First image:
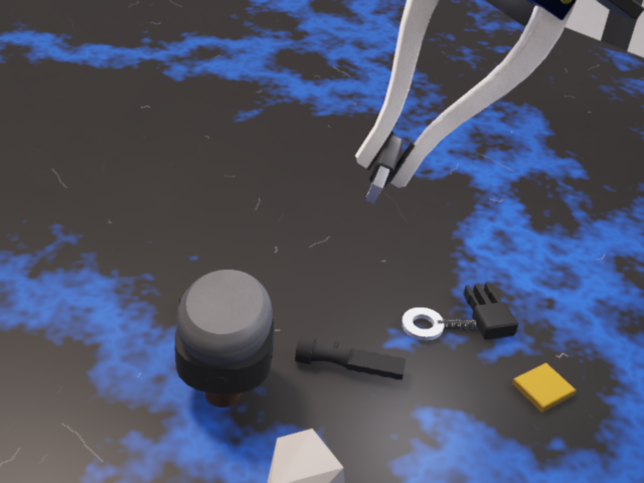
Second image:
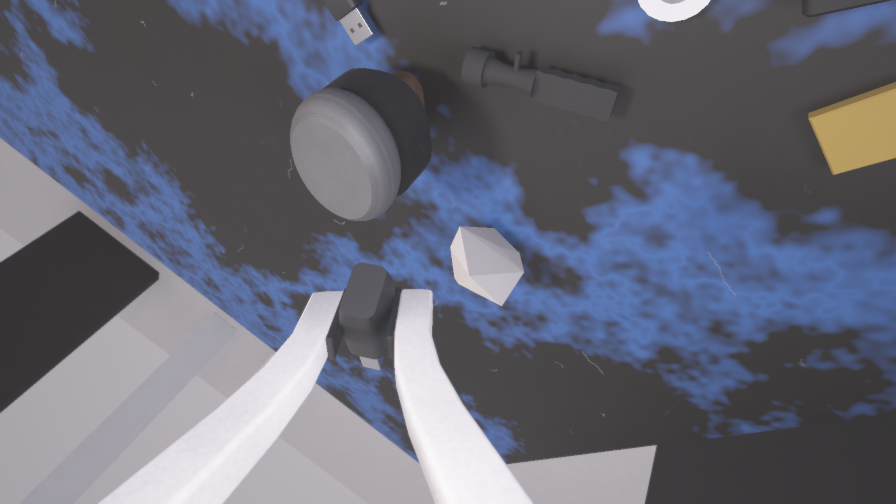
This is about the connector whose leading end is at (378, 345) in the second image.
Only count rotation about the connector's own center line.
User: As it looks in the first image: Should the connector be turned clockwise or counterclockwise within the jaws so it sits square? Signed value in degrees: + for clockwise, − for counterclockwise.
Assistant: 13

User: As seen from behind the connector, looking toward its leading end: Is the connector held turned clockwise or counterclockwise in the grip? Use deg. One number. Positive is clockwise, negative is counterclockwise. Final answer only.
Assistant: 13

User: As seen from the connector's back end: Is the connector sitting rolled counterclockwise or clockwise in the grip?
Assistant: clockwise

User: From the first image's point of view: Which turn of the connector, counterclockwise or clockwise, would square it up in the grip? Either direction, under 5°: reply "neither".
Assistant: clockwise
